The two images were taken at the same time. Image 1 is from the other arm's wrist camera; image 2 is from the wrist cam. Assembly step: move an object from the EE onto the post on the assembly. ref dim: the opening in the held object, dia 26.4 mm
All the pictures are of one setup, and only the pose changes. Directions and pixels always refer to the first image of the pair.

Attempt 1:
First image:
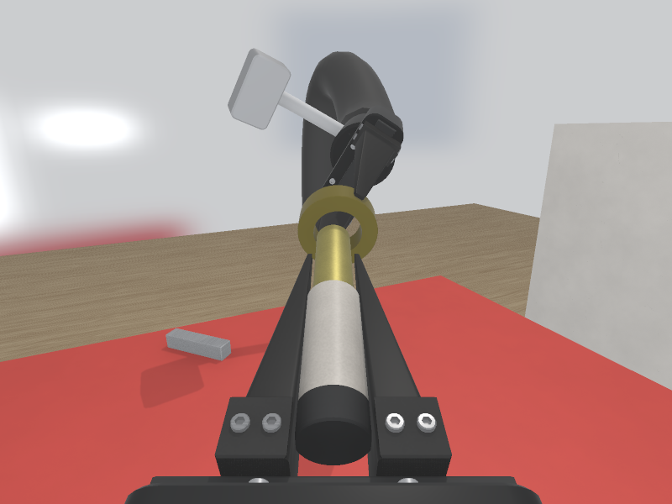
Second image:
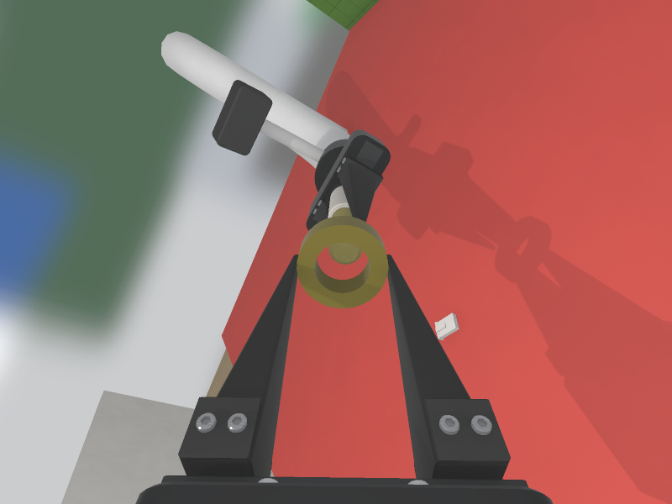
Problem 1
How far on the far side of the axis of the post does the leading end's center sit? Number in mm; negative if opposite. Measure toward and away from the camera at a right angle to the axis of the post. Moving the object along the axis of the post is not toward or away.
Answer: 0

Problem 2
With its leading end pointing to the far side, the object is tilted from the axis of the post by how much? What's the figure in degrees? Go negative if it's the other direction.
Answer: 0

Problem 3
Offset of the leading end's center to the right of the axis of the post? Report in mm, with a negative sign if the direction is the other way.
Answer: 2
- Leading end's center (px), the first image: (337, 233)
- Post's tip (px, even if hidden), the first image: (333, 237)

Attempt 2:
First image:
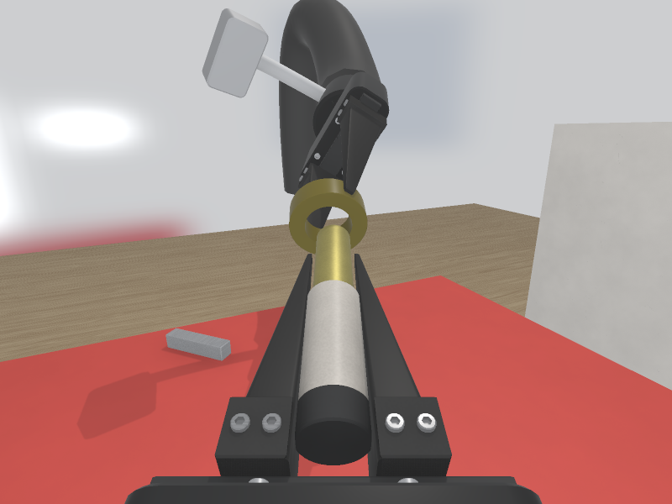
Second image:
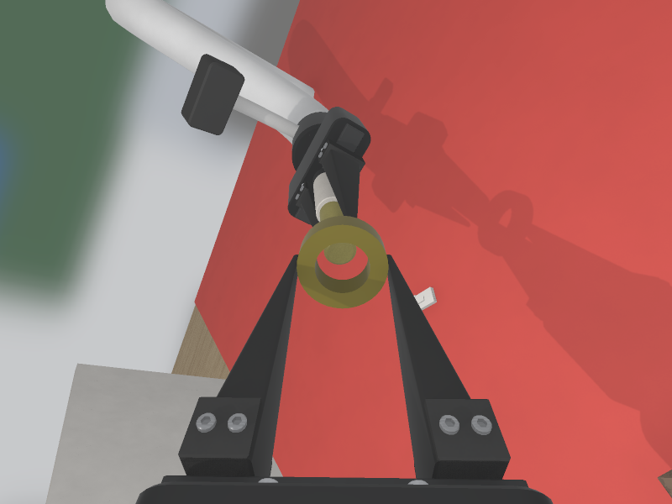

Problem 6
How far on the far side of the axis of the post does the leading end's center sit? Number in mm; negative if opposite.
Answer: -1

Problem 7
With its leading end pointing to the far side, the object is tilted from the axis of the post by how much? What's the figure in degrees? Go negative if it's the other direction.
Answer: 9

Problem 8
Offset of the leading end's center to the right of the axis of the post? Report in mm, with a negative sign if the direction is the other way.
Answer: -3
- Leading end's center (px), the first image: (328, 226)
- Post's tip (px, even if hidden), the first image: (333, 237)

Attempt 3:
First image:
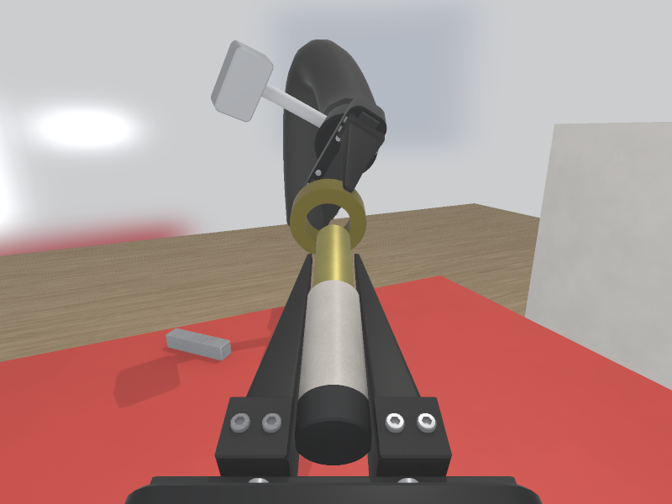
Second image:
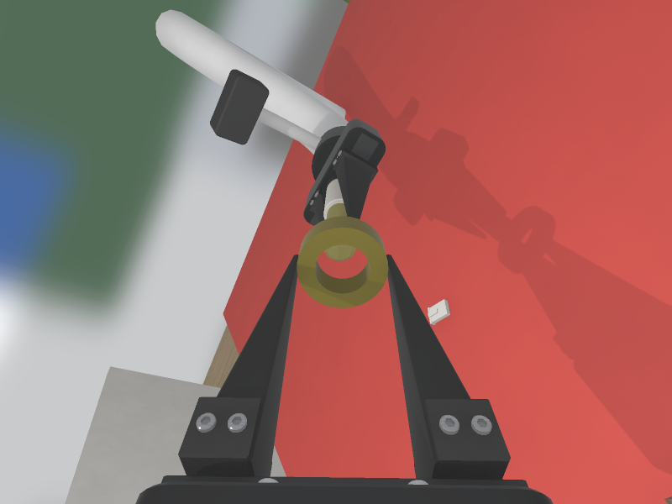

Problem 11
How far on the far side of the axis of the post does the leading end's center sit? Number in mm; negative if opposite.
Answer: 0

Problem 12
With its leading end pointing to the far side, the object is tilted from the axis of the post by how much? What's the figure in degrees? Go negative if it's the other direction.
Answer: 0

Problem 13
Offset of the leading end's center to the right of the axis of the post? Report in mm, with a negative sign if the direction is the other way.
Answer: -3
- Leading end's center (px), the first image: (328, 224)
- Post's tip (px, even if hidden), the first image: (333, 237)

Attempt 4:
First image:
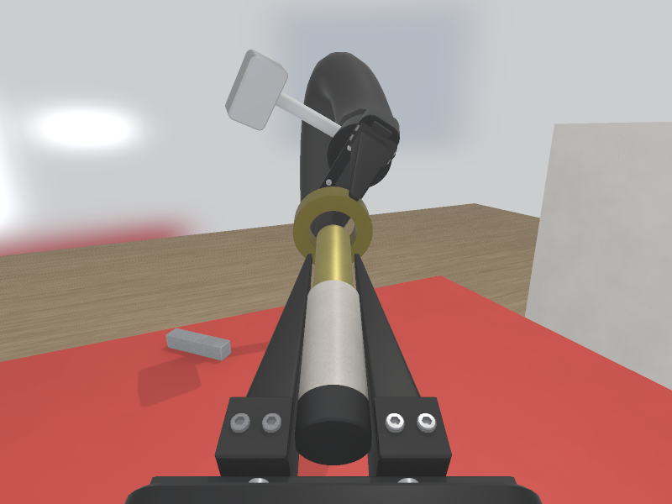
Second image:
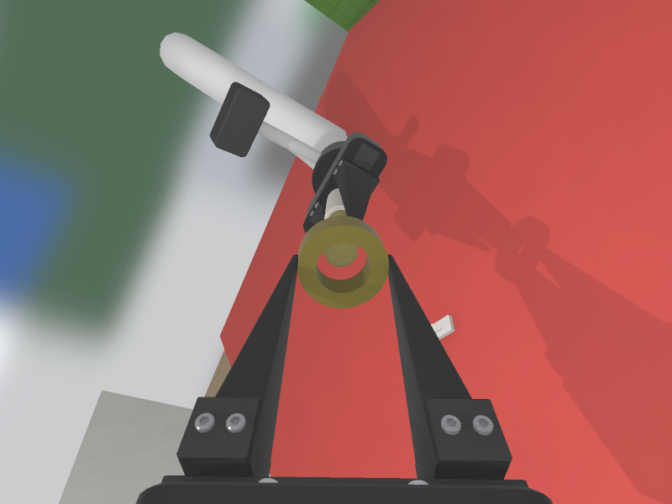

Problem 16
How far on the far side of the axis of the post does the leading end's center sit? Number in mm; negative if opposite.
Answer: 0

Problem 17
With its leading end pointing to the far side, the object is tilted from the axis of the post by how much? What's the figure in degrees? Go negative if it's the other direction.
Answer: -5

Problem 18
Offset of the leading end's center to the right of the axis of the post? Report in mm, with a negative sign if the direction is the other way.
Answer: 0
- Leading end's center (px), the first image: (332, 233)
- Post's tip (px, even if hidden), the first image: (333, 237)

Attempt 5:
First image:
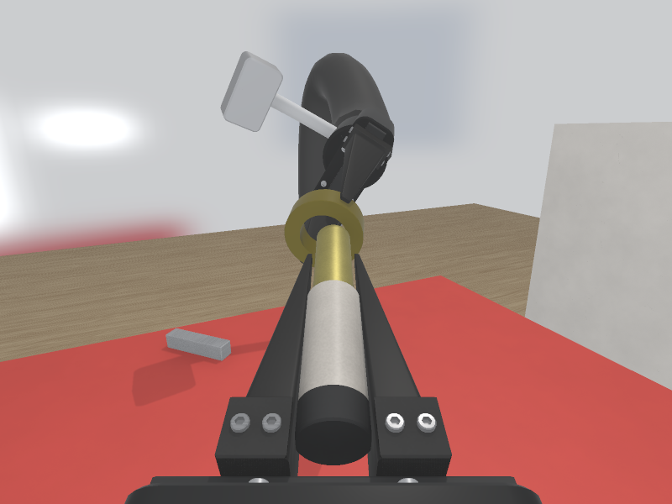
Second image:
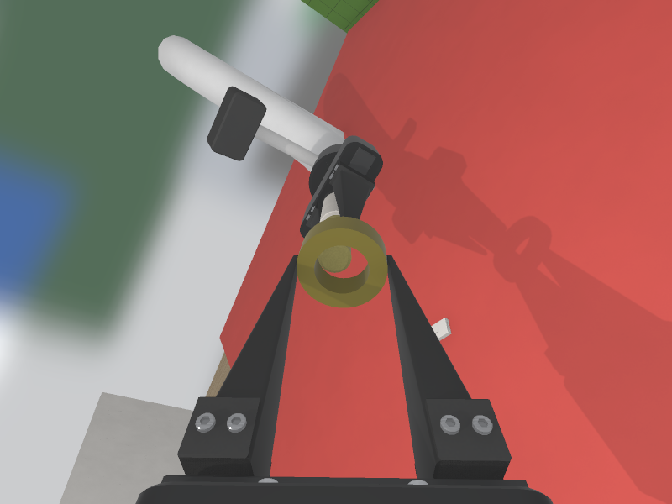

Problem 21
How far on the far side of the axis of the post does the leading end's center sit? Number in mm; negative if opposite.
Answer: 2

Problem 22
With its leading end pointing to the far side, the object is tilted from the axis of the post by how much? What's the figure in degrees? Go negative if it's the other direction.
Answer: 0

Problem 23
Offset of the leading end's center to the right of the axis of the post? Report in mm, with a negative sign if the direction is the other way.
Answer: -5
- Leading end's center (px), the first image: (323, 236)
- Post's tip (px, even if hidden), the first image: (333, 237)

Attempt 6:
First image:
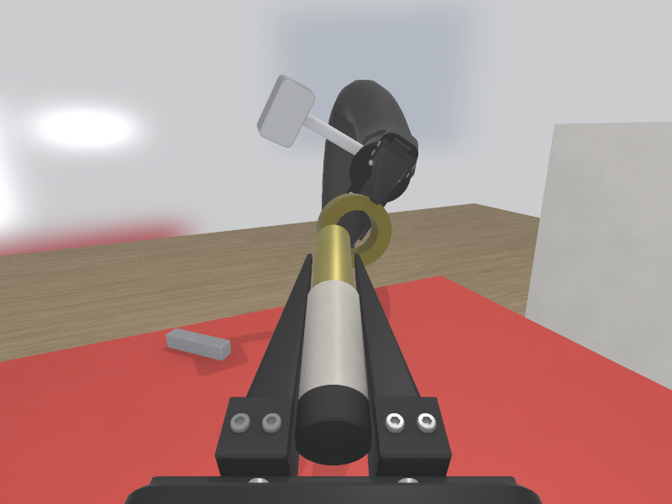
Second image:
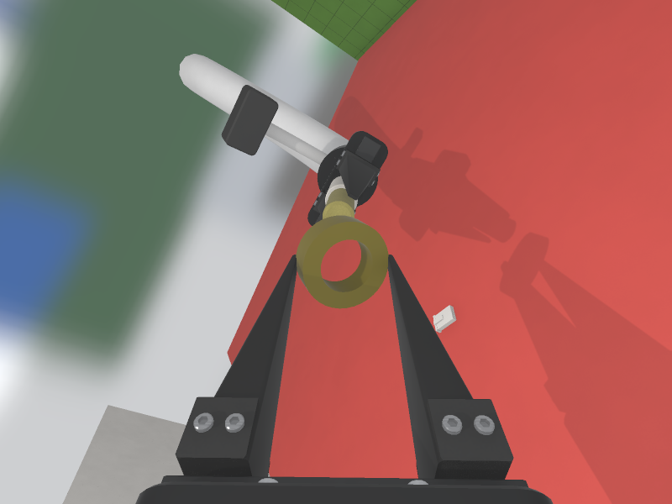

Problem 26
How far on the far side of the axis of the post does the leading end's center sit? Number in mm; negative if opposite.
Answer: 9

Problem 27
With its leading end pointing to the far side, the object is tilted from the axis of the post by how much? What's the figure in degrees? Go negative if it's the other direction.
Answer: -18

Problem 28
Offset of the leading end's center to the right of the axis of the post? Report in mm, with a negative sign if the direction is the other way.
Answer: 13
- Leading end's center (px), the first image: (356, 232)
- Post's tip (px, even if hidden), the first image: (333, 237)
